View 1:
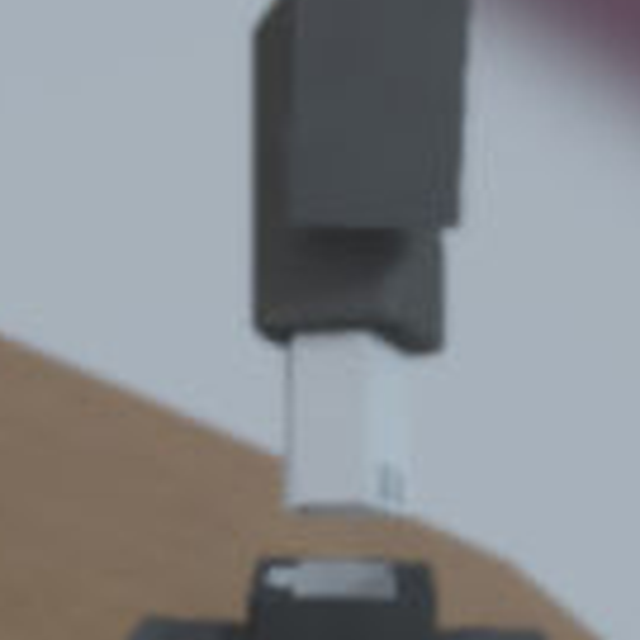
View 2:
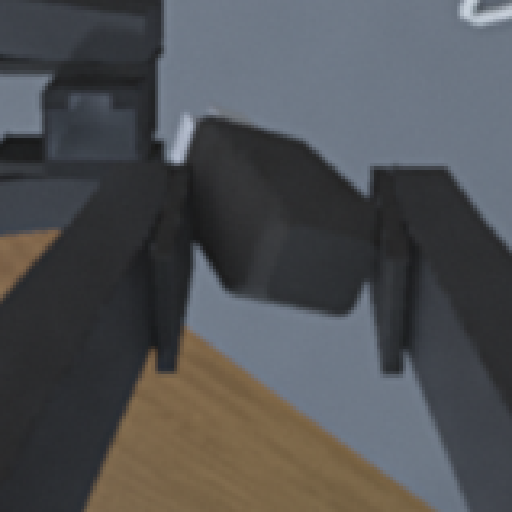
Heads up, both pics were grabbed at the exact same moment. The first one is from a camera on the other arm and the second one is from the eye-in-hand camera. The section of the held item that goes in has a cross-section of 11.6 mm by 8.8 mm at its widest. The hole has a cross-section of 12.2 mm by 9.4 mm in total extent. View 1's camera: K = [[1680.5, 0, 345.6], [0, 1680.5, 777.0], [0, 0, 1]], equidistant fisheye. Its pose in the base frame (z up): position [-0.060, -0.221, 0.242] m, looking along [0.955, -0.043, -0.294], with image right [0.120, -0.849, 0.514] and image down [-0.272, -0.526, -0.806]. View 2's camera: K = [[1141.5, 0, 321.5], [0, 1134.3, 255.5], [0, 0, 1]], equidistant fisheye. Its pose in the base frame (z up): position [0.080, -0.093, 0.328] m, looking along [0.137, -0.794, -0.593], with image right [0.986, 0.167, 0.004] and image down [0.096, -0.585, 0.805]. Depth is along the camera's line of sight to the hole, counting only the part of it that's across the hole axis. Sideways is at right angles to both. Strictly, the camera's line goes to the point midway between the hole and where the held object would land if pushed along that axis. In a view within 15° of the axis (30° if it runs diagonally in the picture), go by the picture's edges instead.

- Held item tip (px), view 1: (354, 511)
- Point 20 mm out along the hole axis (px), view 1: (351, 320)
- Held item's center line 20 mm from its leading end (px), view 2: (250, 186)
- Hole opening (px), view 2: (91, 134)

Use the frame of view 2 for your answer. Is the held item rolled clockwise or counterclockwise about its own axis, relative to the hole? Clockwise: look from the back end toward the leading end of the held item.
Clockwise
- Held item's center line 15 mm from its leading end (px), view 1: (351, 344)

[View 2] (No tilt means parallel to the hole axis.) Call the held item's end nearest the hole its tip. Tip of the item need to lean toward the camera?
Yes
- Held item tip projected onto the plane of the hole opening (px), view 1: (353, 533)
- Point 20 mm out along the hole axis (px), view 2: (66, 182)

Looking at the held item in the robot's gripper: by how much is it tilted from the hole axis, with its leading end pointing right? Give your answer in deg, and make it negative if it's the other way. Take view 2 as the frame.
-15
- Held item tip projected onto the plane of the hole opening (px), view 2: (215, 139)
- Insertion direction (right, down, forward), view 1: [-0.03, 0.94, 0.33]
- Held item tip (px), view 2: (215, 144)
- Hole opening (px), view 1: (343, 578)

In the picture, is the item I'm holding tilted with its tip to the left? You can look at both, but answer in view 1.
No

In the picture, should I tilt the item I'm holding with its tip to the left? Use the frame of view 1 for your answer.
Yes
